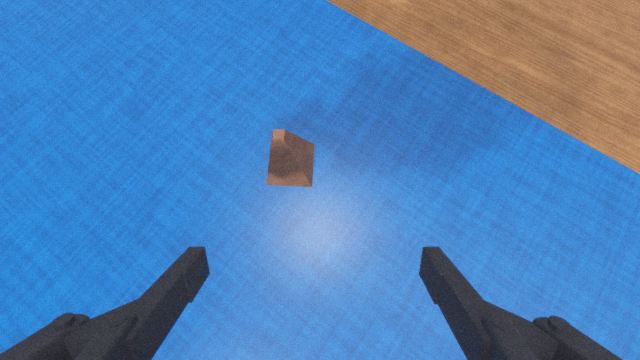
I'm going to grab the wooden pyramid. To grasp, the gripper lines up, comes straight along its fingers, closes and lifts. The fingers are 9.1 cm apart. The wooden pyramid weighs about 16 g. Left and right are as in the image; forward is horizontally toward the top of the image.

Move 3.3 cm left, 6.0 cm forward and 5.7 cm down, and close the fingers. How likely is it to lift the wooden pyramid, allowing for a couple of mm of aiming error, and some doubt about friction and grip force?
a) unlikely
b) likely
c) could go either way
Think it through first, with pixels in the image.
Open fingertips: [208, 168] and [335, 167]
Their height above the table: 1.6 cm
Way in: clear.
The fingers overlap it by 1.3 cm from their tips.
Width at the pads: 2.6 cm
Once gripped, the pads press on it about 20° from head-on.
Weight: about 16 g
Center of mass: [287, 157]
The pads can hold that.
Answer: b
